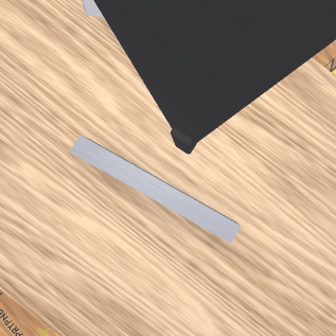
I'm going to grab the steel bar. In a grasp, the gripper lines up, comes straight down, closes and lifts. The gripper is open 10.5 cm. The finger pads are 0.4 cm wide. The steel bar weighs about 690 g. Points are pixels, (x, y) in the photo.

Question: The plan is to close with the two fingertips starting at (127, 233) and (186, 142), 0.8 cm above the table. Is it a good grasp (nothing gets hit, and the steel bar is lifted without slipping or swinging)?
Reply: Yes.
